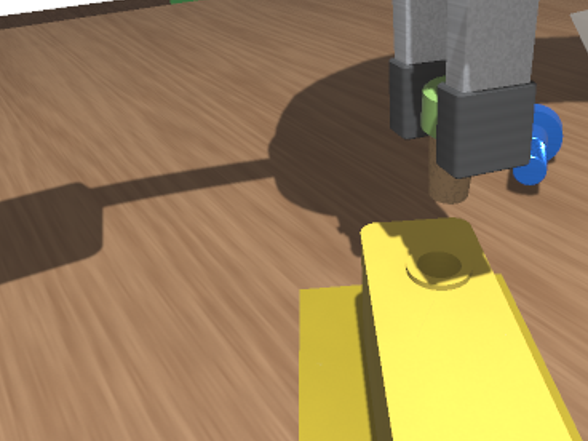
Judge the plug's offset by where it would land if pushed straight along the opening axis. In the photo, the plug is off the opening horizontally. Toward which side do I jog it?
The left side
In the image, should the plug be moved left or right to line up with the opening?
Left
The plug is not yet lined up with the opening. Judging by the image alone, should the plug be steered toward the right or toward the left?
Toward the left
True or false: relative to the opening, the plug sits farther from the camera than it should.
False
